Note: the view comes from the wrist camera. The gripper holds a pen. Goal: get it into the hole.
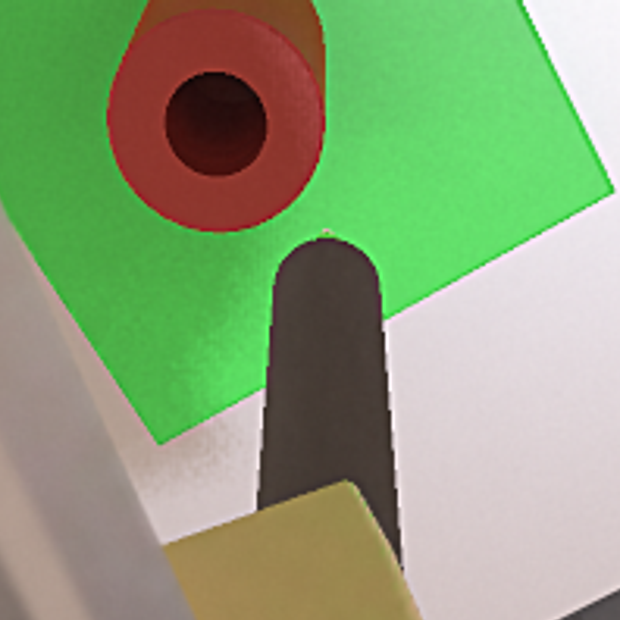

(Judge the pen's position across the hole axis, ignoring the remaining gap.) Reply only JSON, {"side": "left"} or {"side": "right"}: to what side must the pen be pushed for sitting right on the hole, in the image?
{"side": "left"}

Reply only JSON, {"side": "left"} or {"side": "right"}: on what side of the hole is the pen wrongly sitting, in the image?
{"side": "right"}

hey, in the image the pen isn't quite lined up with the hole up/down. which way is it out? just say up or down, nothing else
down

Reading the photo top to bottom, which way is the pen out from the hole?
Toward the bottom
